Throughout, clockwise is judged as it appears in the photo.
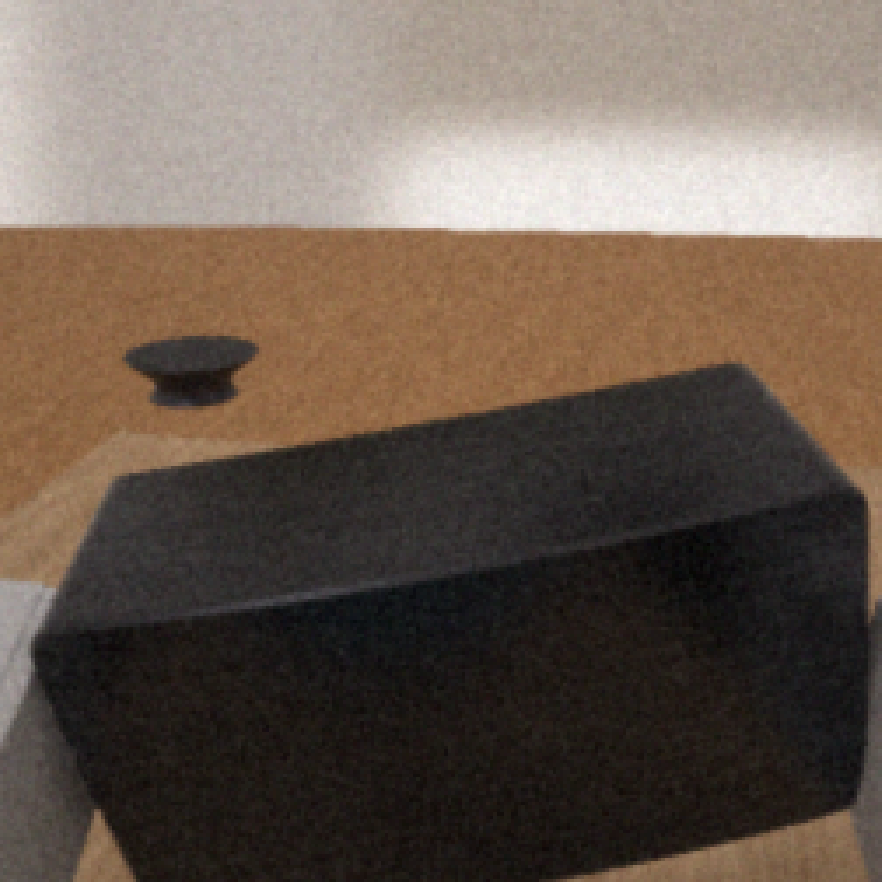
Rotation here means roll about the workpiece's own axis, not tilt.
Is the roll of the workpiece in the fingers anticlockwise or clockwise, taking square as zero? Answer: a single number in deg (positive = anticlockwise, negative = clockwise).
10.1
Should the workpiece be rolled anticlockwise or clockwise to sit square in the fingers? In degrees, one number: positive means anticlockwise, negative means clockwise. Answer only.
-10.1
